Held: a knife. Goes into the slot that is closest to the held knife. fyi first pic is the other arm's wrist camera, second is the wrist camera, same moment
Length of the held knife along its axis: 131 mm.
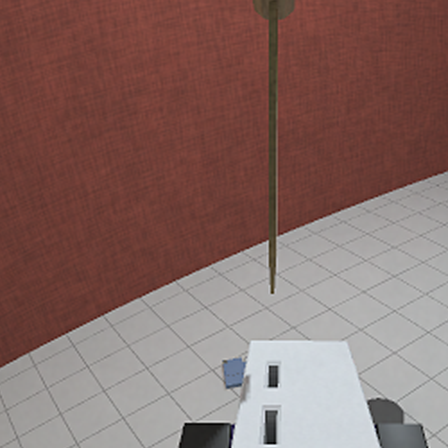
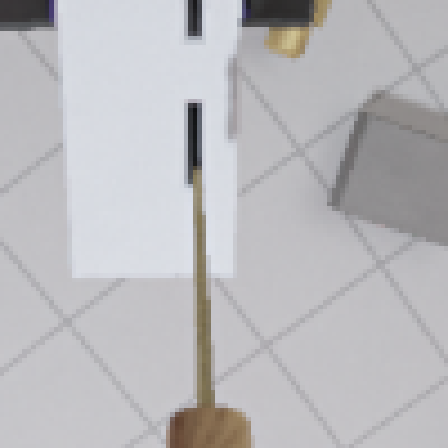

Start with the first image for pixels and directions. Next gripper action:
It's lined up and straight, so slide it straight in.
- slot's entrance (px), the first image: (273, 373)
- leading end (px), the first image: (273, 286)
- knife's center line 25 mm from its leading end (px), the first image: (273, 171)
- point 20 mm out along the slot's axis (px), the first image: (273, 288)
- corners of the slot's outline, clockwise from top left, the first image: (268, 362), (278, 362), (278, 386), (267, 386)
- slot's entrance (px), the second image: (193, 145)
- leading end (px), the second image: (196, 208)
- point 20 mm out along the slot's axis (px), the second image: (196, 206)
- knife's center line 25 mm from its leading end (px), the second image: (200, 302)
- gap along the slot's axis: 21 mm
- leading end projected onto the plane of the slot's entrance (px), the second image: (193, 145)
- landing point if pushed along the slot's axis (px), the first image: (273, 373)
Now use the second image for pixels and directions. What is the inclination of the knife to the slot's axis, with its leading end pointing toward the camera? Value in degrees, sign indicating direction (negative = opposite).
0
